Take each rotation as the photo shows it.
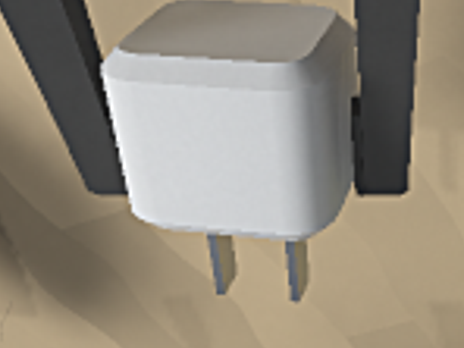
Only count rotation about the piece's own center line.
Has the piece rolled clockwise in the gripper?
yes

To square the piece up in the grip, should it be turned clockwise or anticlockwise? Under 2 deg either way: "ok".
anticlockwise

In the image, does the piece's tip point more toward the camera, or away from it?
away
